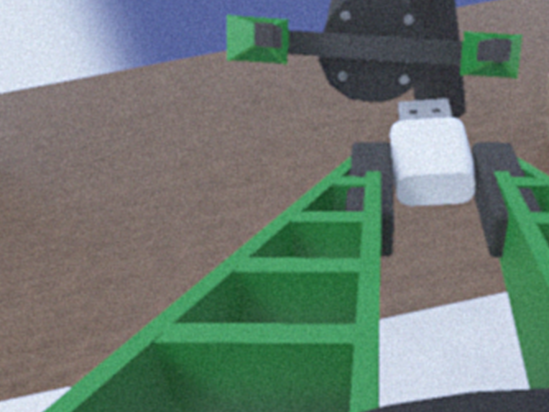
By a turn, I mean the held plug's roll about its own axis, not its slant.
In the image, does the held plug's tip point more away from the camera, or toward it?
Away
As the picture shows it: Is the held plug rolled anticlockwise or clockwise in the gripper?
Anticlockwise
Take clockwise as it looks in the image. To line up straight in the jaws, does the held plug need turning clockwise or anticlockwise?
Clockwise
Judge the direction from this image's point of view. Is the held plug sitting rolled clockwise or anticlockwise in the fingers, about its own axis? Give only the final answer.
Anticlockwise
